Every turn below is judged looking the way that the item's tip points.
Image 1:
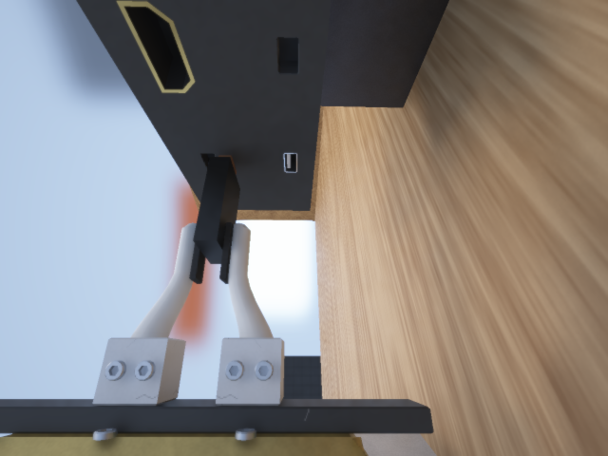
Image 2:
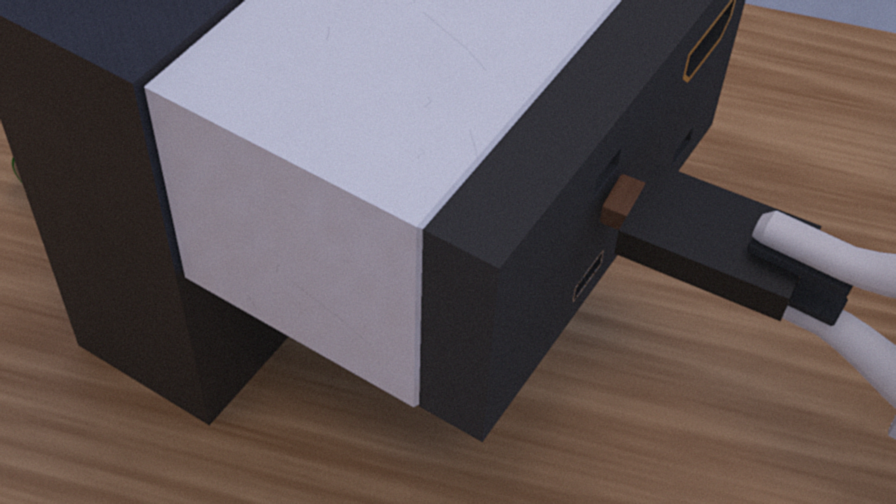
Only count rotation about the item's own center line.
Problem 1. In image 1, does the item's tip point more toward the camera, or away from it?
Away
